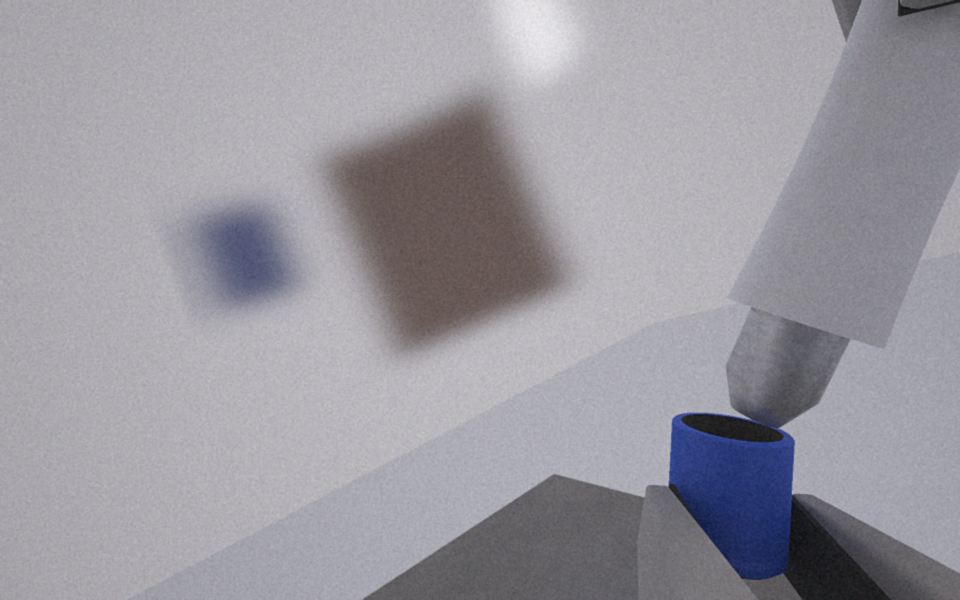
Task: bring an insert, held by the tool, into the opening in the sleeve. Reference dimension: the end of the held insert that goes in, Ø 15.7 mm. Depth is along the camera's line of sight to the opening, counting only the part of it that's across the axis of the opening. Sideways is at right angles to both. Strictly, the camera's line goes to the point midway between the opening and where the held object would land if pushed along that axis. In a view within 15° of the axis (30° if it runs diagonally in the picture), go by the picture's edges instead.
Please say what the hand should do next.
Swing the insert's back end 18° left, pivoting on its tip. Shift the insert 4.0 mm left. Then guide it straight in.

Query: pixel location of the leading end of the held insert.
(754, 415)

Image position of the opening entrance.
(729, 426)

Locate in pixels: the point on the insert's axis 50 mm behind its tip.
(874, 157)

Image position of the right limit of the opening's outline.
(783, 436)

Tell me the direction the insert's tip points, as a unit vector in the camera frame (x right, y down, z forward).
[-0.29, 0.94, 0.18]

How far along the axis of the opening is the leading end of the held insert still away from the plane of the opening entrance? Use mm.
3.1 mm

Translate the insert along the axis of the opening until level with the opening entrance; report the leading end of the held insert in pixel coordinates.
(753, 431)
